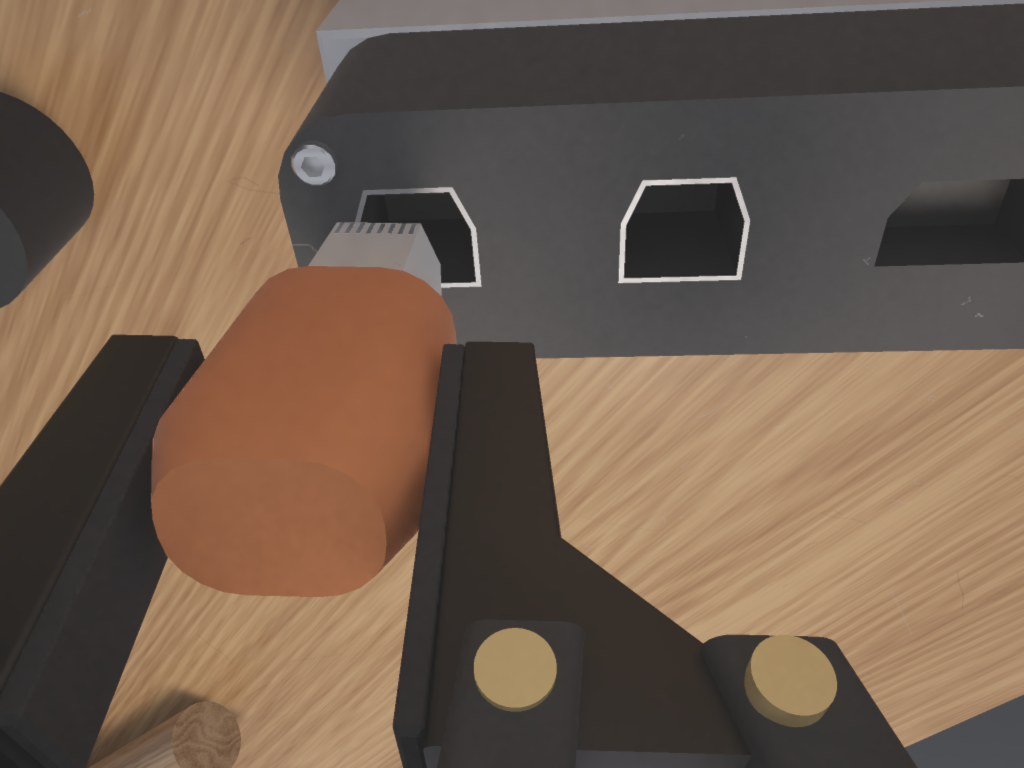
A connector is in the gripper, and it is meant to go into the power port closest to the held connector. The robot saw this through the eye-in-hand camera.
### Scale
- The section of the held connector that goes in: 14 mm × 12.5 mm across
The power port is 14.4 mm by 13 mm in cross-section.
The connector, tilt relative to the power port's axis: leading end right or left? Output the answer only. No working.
right

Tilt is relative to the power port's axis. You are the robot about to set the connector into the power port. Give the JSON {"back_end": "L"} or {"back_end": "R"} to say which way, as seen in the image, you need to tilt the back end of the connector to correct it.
{"back_end": "R"}

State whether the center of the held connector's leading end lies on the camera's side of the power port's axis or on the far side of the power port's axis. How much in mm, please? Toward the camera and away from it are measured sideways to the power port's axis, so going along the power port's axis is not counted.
1.8 mm to the far side

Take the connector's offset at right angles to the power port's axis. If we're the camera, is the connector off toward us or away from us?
away from us

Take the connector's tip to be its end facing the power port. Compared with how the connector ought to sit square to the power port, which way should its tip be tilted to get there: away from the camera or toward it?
Toward it
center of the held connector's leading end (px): [383, 272]
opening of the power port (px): [415, 240]
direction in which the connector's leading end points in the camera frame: [0.03, -0.51, 0.86]
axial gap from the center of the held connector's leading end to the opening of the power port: 6.4 mm
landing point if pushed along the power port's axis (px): [391, 245]
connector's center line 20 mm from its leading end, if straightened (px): [351, 377]
